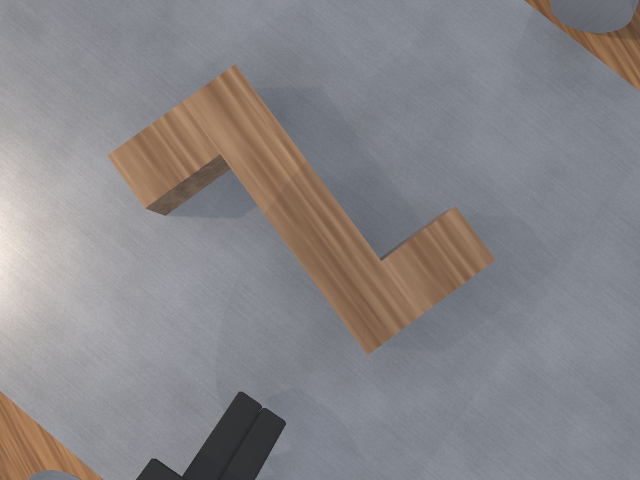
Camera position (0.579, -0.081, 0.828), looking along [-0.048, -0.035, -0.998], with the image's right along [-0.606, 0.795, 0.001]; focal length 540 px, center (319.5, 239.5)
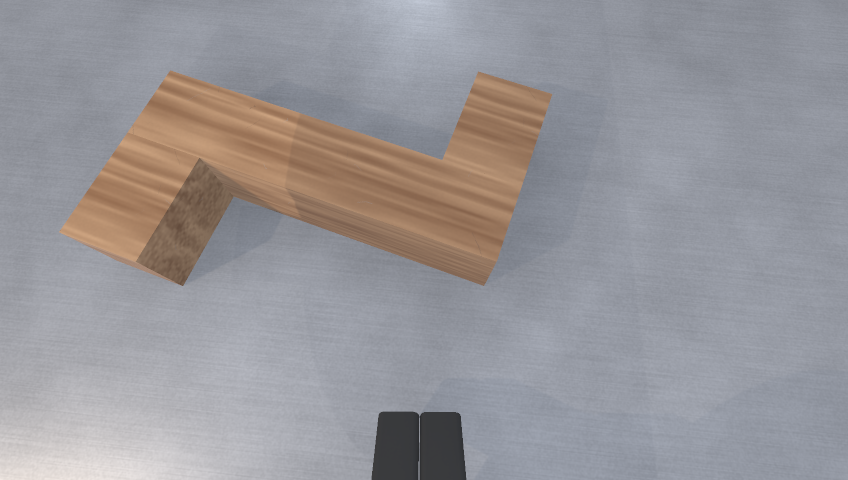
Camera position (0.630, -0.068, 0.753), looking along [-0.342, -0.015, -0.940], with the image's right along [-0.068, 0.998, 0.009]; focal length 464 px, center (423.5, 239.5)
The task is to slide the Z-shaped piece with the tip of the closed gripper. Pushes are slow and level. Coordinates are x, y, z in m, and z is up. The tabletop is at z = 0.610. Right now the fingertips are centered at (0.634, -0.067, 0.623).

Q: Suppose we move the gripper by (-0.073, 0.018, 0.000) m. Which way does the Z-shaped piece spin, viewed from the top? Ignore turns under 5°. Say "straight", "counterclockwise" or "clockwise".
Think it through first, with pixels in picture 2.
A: The push goes from (419, 425) to (494, 179).
In picture 2, it goes mostly up.
The center of mass is at (329, 179).
The push's line passes right of the center of mass.
Pushing up, right of the center of mass, turns it counterclockwise.
Answer: counterclockwise
